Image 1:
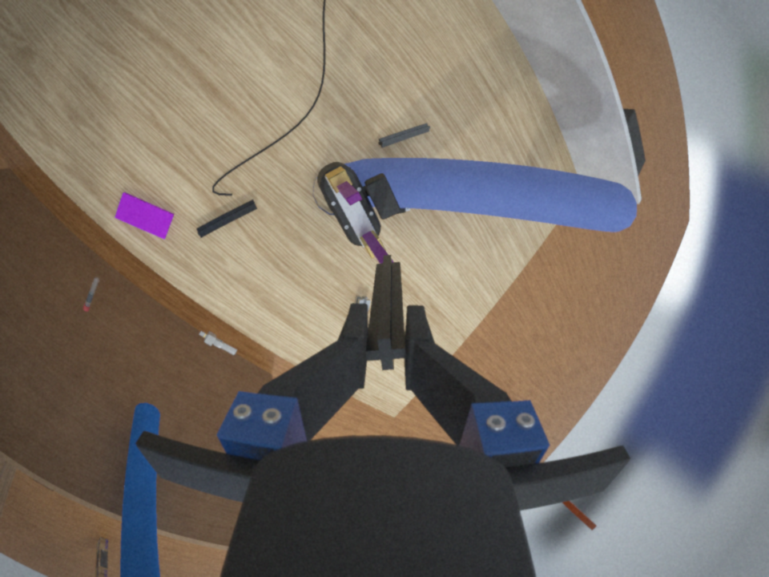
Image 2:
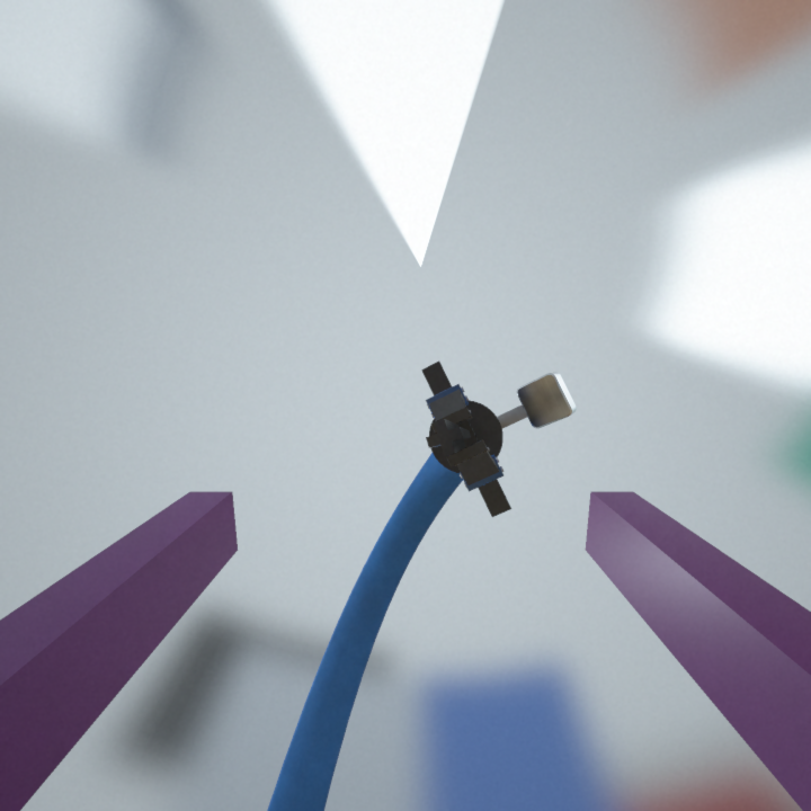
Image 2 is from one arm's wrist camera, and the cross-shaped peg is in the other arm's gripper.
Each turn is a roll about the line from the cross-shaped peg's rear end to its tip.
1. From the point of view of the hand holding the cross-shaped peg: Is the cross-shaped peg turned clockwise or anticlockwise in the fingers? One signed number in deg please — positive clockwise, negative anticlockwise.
-8
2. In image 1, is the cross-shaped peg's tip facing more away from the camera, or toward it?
away
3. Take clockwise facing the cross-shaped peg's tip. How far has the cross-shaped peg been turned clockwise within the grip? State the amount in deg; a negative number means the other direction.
8
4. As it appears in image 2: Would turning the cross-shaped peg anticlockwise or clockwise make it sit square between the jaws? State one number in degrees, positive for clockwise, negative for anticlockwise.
-8
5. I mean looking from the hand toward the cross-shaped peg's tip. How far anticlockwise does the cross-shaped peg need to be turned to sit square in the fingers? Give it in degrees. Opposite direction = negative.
-8
